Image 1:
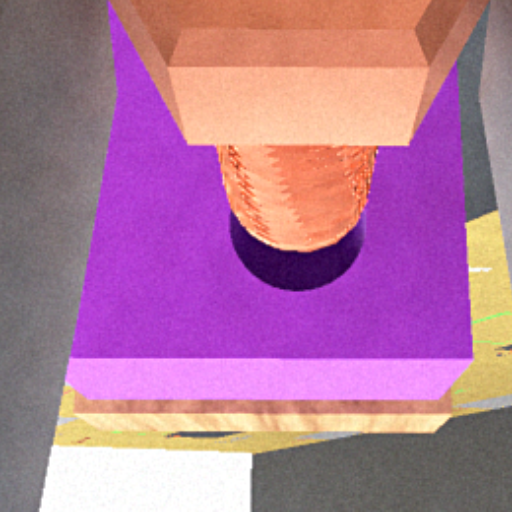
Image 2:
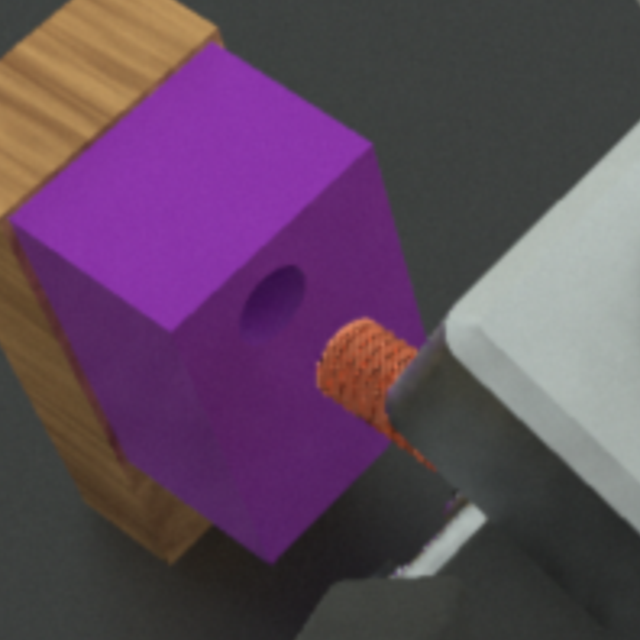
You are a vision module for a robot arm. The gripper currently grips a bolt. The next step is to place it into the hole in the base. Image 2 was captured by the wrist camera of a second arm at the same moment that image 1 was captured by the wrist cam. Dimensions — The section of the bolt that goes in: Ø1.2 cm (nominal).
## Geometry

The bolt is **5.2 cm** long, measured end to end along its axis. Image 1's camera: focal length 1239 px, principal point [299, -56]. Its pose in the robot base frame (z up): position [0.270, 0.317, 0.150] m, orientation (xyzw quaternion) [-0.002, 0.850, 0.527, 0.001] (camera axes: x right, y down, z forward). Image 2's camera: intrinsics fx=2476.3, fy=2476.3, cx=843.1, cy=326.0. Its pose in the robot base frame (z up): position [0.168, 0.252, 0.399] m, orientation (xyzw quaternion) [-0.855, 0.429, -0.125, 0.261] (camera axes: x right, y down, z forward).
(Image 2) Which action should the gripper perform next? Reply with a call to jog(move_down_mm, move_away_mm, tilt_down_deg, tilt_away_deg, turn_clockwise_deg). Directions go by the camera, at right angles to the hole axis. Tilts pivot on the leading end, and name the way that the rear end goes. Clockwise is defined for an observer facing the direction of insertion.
jog(0.0, -0.1, 0, 0, 0)
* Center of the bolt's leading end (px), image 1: [297, 180]
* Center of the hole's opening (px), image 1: [297, 221]
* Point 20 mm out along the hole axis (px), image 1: [297, 157]
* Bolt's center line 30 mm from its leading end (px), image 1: [298, 42]
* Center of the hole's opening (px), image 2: [272, 305]
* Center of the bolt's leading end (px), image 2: [345, 355]
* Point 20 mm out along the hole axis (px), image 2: [381, 379]
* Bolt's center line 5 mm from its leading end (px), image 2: [373, 373]
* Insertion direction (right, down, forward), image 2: [-0.80, -0.49, 0.34]
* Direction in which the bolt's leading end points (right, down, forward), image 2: [-0.80, -0.49, 0.34]
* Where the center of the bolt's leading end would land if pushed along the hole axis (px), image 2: [272, 305]
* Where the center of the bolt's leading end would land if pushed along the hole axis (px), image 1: [297, 220]

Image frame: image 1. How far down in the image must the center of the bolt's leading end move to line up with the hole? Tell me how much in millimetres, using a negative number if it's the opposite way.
0
